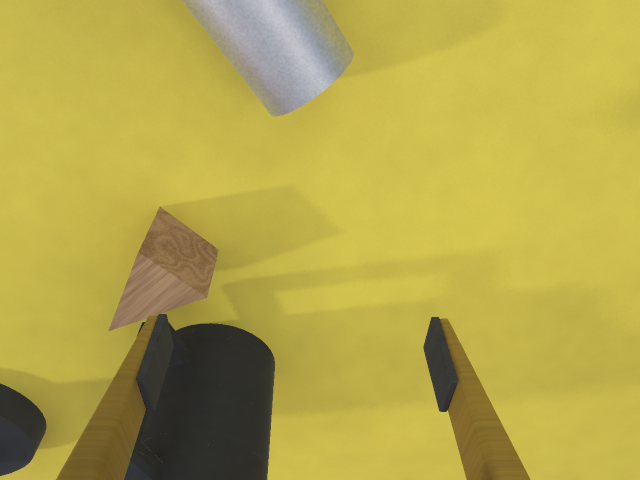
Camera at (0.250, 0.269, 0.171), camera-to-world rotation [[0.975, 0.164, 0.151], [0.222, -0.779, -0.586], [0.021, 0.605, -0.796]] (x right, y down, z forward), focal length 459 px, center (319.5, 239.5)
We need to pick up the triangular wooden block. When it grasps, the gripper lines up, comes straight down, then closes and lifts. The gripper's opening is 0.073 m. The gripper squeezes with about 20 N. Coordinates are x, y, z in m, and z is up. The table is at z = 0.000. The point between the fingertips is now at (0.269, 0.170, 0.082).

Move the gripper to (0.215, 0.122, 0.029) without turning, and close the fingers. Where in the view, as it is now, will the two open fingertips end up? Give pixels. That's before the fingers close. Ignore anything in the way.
(67, 292) and (242, 294)

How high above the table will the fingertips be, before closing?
0.029 m

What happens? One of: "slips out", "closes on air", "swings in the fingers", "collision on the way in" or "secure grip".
secure grip

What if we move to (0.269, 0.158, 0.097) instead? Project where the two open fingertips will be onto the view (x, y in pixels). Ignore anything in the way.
(156, 400) and (421, 400)

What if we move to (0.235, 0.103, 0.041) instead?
(108, 350) and (278, 352)

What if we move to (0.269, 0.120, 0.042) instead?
(189, 336) and (364, 337)

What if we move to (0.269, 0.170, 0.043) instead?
(197, 245) and (404, 248)

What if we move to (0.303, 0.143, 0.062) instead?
(279, 351) and (477, 353)

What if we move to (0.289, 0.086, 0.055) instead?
(227, 414) and (390, 415)

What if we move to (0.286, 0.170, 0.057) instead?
(242, 278) and (459, 281)
